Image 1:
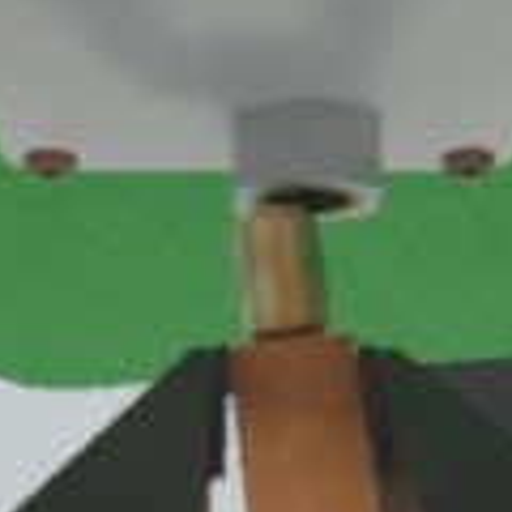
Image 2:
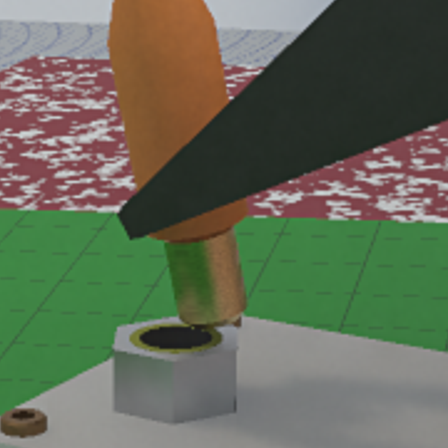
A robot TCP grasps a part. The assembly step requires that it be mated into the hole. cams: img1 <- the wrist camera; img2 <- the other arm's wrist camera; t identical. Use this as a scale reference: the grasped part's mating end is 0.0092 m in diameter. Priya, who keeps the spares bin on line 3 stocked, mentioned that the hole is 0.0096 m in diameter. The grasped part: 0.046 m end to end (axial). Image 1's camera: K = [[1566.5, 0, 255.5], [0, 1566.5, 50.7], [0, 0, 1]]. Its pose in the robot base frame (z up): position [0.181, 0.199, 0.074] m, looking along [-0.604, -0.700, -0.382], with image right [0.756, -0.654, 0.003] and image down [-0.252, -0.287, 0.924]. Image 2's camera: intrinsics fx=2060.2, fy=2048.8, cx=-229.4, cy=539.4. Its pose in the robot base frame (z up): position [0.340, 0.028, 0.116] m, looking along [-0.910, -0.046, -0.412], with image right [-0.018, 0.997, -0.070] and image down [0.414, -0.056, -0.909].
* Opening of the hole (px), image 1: (307, 201)
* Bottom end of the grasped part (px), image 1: (273, 209)
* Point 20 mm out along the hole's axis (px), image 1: (310, 385)
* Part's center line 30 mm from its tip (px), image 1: (310, 500)
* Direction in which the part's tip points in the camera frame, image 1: [-0.13, -0.96, 0.24]
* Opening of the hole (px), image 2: (175, 337)
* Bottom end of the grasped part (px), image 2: (214, 320)
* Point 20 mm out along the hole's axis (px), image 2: (177, 191)
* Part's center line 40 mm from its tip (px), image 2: (159, 26)
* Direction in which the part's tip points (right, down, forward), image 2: [0.26, 0.88, 0.39]
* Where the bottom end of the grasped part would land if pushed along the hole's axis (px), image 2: (214, 334)
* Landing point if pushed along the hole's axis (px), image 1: (273, 191)

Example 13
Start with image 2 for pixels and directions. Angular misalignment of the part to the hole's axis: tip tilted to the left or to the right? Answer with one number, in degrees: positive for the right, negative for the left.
11

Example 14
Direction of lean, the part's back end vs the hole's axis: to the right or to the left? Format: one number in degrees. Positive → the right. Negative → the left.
-11
